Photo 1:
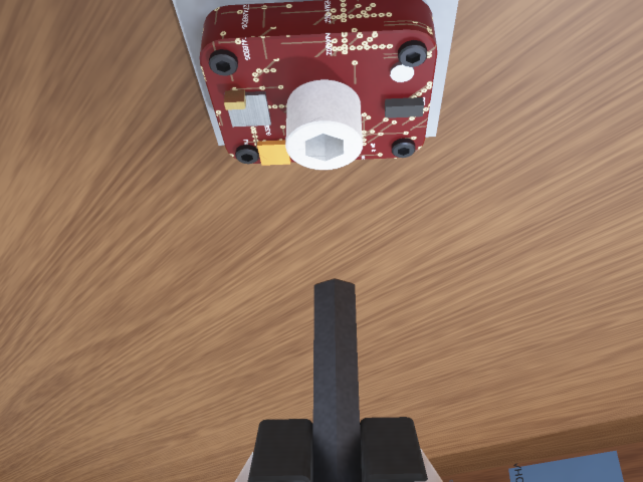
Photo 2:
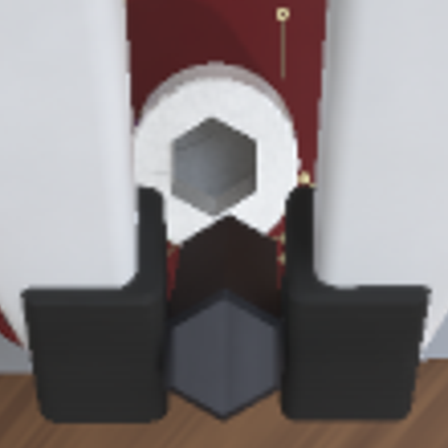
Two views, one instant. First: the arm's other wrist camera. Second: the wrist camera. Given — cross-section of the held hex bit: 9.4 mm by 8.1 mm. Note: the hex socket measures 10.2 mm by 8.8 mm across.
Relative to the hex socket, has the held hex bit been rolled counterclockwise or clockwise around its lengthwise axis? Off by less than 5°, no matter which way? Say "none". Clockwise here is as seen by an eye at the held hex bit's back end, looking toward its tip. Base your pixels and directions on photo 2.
none
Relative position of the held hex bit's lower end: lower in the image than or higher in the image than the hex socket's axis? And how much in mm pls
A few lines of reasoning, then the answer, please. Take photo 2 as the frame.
Tip at [228, 267], hex socket at [212, 167]
Gap along the axis ≈ 33.6 mm
Pushed straight in, it lands at [229, 197]
Its miss has a component of 29.8 px down in the image
Scale that way ≈ 10.04 px/mm
Offset = 29.8 / 10.04 = 3.0 mm
Answer: Lower, 3.0 mm
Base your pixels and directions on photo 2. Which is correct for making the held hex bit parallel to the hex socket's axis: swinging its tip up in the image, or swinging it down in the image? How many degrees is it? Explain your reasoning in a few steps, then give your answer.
Tip at [228, 267]
30 mm back along its center line: [225, 329]
If it were straight, that would be at [227, 352]
The difference has a component of 22.9 px up in the image
At about 13.27 px/mm, that's 22.9 / 13.27 = 1.7 mm
Its back end leans asin(1.7 / 30) = 3° that way, so its tip points down in the image
Answer: Up, 3°
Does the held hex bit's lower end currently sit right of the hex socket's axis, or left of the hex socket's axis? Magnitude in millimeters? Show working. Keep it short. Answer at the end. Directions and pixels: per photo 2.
Tip at [228, 267], hex socket at [212, 167]
Gap along the axis ≈ 33.6 mm
Pushed straight in, it lands at [229, 197]
Its miss has a component of 17.5 px right
Scale that way ≈ 9.87 px/mm
Offset = 17.5 / 9.87 = 1.8 mm
Answer: Right, 1.8 mm
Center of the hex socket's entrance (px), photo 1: [324, 147]
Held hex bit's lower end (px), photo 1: [334, 288]
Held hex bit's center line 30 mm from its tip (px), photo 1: [336, 438]
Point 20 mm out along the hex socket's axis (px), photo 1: [325, 223]
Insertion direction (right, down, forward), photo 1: [-0.01, -0.87, 0.50]
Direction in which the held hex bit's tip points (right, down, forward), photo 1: [0.00, -0.84, 0.55]
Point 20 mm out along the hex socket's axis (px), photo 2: [210, 204]
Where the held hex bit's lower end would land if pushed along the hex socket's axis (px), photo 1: [331, 155]
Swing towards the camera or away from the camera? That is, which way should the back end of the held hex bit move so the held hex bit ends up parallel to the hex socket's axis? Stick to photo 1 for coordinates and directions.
Away
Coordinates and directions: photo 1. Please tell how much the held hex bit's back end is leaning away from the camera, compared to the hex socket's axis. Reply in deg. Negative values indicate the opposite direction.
-3
